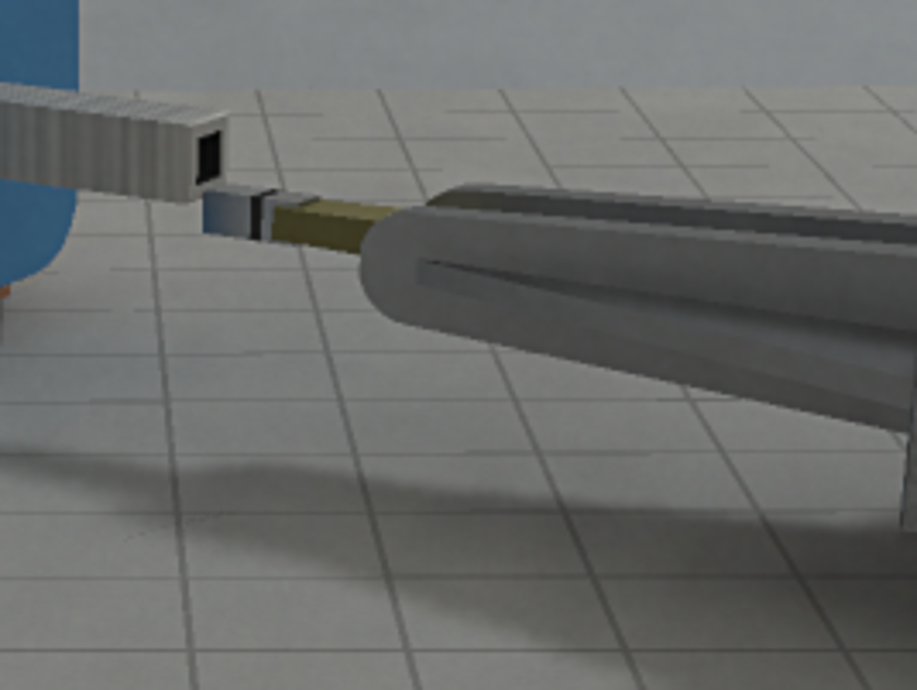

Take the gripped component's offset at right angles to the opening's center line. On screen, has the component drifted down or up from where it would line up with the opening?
Down

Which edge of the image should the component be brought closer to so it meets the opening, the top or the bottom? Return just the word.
top

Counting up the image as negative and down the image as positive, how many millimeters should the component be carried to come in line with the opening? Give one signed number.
-6 mm

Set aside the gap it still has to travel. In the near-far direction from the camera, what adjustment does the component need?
Move it nearer the camera.

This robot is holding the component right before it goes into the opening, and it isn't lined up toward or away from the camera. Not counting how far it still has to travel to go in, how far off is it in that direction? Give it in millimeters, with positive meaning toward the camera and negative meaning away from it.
-3 mm
